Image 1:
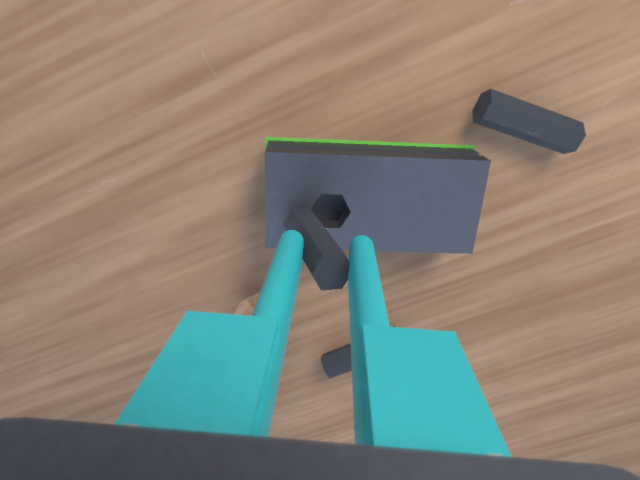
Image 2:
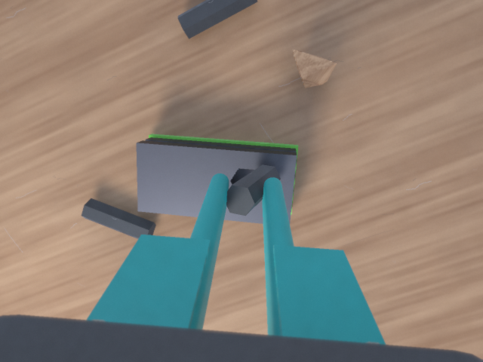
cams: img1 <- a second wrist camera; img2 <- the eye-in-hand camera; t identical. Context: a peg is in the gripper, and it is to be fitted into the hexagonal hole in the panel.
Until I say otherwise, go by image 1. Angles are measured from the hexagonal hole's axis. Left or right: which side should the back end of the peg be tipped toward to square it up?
Left

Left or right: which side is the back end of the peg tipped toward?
Right

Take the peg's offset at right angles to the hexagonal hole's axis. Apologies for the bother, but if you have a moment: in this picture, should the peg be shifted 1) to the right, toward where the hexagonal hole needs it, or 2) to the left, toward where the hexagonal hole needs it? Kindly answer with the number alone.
1

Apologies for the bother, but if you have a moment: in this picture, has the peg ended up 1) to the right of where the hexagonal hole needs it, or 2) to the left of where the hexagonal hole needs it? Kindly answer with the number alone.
2

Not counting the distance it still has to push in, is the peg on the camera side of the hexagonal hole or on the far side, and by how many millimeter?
On the far side, 2.4 mm.

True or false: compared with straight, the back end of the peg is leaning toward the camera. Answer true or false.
false
